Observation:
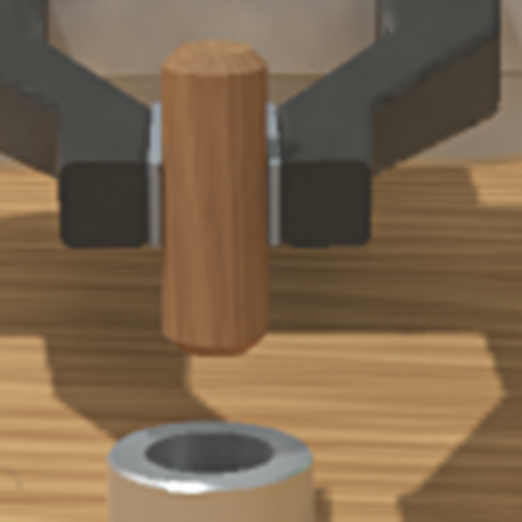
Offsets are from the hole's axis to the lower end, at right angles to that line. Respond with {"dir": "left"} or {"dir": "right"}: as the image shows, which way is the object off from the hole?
{"dir": "right"}
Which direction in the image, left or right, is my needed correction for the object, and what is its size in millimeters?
Left, 0.7 mm
